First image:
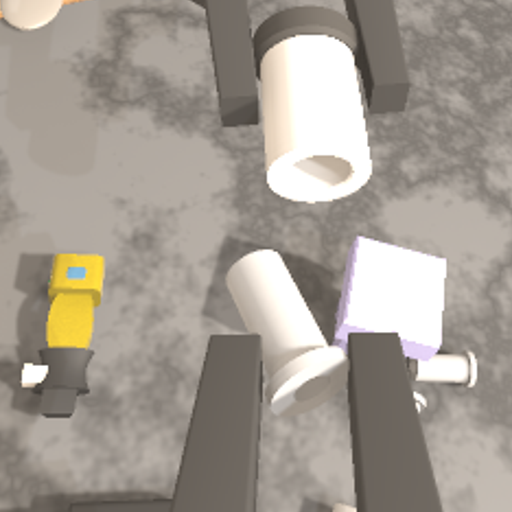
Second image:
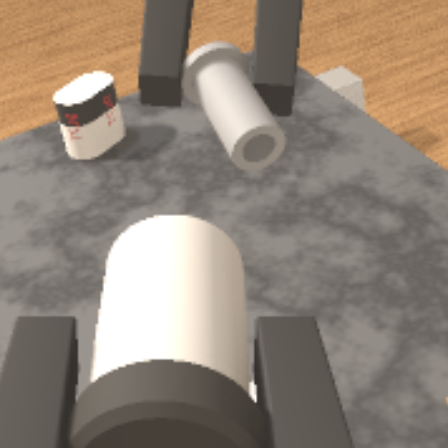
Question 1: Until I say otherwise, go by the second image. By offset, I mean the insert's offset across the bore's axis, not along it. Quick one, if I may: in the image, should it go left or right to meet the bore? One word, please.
left
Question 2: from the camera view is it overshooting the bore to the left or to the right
to the right
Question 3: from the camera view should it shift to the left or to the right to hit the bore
to the left
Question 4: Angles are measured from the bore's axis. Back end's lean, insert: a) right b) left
b
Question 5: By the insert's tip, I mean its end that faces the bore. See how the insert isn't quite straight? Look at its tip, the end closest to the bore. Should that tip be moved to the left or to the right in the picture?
Left
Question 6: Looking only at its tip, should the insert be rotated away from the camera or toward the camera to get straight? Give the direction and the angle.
Toward the camera, 11°
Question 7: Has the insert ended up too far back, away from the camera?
No
